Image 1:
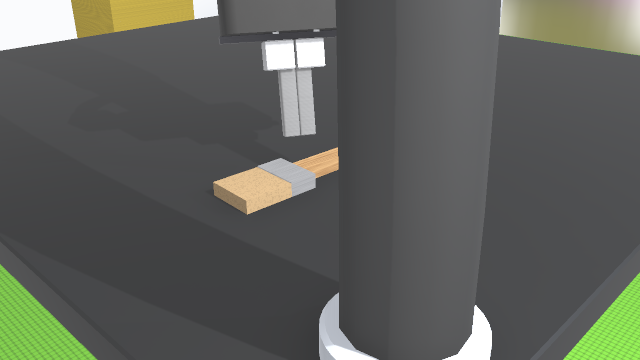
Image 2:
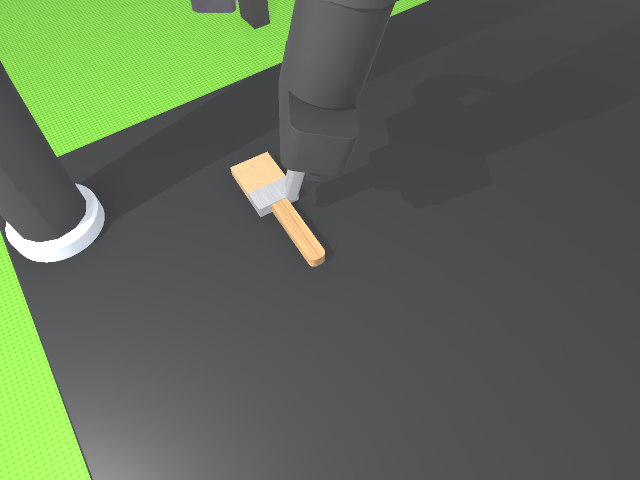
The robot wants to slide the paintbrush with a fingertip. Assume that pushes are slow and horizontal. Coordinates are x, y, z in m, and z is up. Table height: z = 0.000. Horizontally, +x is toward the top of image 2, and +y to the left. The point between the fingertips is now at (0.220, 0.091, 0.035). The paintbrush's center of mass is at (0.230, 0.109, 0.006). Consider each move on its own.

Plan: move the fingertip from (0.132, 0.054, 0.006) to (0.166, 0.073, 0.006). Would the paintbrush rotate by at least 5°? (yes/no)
no

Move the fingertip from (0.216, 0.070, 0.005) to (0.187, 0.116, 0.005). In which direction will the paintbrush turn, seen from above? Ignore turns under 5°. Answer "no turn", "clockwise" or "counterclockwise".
clockwise

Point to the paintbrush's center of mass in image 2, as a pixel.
(276, 200)

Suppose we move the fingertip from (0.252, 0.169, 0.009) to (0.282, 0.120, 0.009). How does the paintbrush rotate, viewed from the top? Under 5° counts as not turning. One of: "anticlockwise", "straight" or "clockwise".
clockwise

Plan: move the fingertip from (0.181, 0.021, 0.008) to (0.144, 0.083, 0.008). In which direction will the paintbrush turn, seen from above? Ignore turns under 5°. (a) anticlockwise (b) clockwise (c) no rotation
b

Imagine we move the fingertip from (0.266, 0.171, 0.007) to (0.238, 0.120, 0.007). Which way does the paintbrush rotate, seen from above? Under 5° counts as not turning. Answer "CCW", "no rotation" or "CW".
CW

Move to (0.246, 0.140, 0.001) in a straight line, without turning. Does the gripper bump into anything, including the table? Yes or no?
Yes

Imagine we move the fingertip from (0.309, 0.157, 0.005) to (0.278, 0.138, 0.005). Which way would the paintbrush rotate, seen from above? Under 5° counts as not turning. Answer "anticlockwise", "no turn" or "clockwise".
no turn

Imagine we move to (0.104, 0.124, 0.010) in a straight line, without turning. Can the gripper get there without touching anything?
Yes.

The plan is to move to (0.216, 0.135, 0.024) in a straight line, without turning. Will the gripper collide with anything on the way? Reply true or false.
false

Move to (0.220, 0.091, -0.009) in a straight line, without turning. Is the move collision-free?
No

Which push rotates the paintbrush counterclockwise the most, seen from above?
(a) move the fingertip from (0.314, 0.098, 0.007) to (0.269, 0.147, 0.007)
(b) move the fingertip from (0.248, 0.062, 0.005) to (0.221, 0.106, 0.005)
(a)
